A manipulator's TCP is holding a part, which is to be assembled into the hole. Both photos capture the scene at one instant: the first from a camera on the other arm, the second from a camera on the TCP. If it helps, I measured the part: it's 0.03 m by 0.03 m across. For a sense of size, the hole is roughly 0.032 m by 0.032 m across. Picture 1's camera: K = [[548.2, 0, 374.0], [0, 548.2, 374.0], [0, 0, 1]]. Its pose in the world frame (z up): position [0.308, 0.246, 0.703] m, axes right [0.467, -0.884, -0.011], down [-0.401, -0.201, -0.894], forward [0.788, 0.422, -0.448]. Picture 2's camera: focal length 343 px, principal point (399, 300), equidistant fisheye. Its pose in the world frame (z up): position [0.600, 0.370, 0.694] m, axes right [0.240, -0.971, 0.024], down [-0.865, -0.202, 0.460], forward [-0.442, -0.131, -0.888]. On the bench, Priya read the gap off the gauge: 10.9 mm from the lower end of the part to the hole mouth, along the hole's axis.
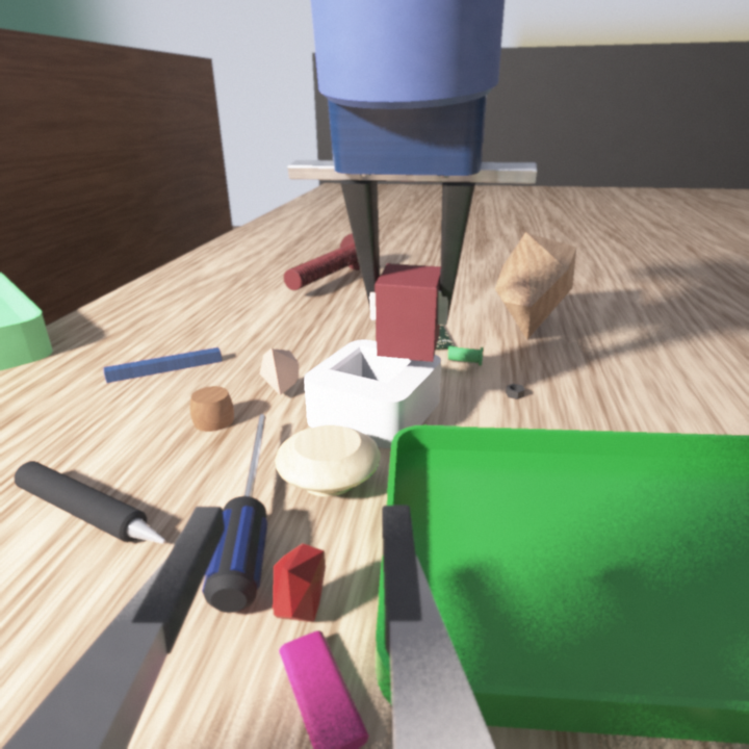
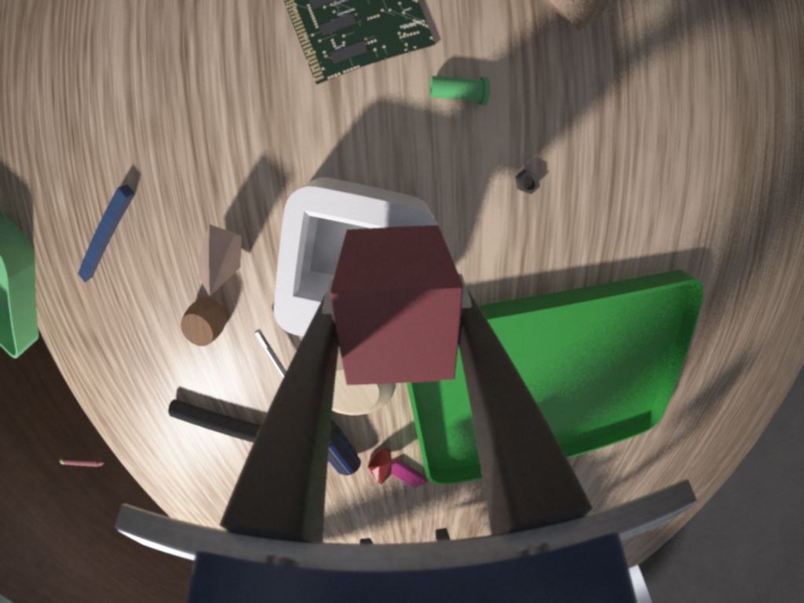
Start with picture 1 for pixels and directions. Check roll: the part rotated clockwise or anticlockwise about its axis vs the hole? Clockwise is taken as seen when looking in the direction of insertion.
anticlockwise
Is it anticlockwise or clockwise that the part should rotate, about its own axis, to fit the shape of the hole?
clockwise
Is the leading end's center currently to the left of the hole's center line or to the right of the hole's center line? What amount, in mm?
right, 19.7 mm
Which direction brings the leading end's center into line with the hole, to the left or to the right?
left
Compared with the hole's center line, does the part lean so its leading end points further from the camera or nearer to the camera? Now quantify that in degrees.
further, 5°
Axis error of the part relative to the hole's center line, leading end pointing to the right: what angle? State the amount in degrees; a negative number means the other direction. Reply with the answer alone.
0
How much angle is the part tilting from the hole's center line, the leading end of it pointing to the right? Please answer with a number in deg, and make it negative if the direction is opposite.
0
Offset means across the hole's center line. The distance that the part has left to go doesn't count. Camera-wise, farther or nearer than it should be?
Nearer
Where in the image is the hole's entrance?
(372, 363)
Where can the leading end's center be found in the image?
(408, 346)
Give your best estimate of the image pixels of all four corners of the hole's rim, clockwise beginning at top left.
(333, 368), (361, 347), (410, 357), (385, 380)
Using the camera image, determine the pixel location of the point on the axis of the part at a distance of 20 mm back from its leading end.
(409, 312)
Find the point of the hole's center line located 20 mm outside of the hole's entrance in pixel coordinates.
(372, 329)
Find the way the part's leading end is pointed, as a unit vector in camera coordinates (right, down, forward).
[0.01, 0.85, 0.52]
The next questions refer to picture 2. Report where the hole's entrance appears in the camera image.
(342, 264)
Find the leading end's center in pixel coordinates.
(394, 267)
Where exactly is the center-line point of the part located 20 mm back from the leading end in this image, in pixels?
(396, 297)
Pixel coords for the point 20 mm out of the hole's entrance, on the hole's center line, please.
(335, 287)
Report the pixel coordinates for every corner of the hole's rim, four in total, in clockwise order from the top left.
(308, 216), (393, 234), (374, 309), (297, 293)
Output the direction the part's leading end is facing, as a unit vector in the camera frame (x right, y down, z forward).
[-0.04, -0.53, 0.84]
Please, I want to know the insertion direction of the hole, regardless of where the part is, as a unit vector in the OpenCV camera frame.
[-0.02, -0.46, 0.89]
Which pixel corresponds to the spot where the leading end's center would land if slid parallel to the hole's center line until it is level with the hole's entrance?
(393, 256)
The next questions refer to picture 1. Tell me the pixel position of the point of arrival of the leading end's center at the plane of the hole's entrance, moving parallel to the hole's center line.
(408, 364)
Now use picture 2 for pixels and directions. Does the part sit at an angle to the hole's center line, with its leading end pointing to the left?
yes
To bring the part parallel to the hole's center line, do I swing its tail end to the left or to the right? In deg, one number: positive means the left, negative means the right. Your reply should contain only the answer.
+2
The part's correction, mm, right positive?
-18.6 mm
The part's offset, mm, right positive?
18.6 mm
